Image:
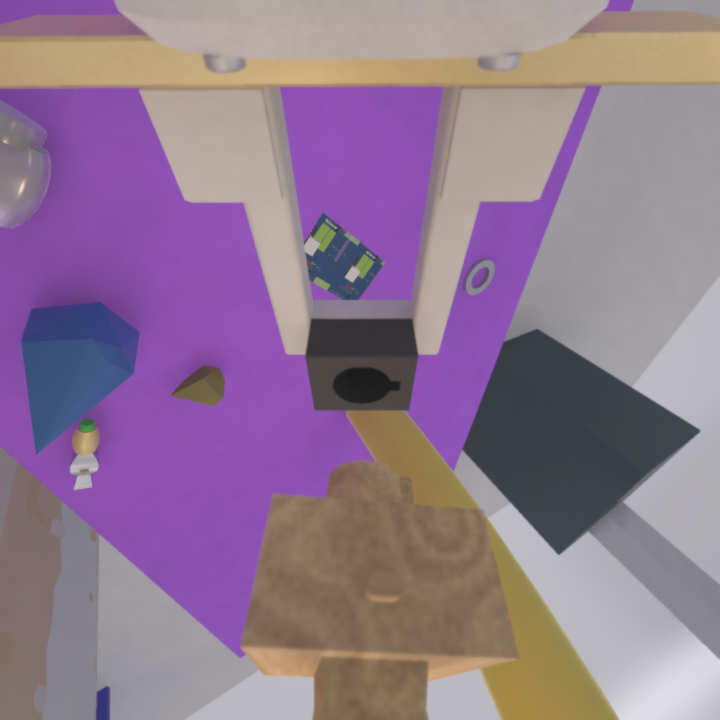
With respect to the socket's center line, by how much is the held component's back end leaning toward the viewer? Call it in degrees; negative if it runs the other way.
2.7
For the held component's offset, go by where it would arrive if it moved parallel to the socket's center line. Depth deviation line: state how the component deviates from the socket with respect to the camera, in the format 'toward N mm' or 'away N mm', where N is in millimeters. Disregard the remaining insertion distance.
away 0.7 mm
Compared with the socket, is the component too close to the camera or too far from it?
Too far
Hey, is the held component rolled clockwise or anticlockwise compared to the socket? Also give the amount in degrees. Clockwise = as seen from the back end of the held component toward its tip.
7.7° clockwise
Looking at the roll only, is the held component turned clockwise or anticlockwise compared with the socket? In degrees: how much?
7.7° clockwise
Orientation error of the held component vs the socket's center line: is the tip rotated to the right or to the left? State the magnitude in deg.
1.0° right
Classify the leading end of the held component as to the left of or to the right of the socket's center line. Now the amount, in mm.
0.4 mm right
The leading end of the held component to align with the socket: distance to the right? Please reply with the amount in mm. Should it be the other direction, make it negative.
-0.4
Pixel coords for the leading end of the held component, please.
(363, 478)
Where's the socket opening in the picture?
(361, 386)
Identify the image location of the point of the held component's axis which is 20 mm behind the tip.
(362, 571)
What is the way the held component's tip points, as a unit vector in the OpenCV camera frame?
[0.02, -0.69, 0.73]
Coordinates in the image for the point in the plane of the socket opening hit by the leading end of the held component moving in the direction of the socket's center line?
(363, 387)
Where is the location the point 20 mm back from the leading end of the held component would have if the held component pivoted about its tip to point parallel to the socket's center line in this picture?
(363, 573)
